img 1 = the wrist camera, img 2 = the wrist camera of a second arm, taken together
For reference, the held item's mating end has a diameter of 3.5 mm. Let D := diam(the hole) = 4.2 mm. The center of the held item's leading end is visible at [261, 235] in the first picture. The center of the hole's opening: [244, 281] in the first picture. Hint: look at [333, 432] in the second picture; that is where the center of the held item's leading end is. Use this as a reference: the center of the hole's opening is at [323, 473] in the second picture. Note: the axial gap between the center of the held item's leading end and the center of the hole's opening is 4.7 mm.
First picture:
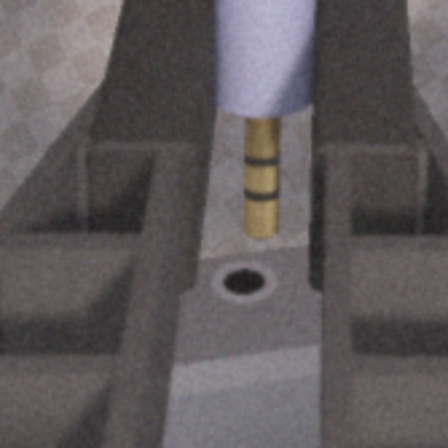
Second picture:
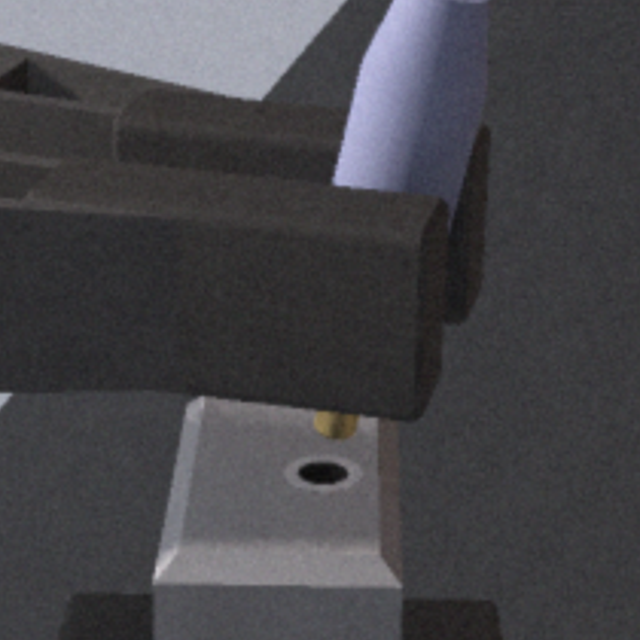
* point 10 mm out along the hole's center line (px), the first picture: [245, 196]
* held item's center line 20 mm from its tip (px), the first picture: [264, 40]
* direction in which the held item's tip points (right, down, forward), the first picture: [-0.03, 0.98, 0.19]
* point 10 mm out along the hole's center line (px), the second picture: [325, 363]
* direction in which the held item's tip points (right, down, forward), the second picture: [-0.25, 0.86, 0.44]
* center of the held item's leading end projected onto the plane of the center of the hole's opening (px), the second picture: [332, 484]
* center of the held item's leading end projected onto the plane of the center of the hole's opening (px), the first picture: [260, 274]
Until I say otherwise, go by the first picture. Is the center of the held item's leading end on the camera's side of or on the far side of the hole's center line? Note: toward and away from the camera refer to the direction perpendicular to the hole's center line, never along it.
far side
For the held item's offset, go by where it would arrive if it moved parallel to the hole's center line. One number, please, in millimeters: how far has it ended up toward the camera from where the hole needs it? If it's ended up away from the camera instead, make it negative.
-1.1 mm
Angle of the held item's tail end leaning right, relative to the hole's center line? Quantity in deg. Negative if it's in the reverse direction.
0.2
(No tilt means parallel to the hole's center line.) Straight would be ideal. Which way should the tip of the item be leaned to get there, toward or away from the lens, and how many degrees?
Away from the lens, 11.7°
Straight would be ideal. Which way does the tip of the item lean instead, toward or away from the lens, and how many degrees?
Toward the lens, 11.7°
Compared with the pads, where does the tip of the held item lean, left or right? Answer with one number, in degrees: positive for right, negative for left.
0.3
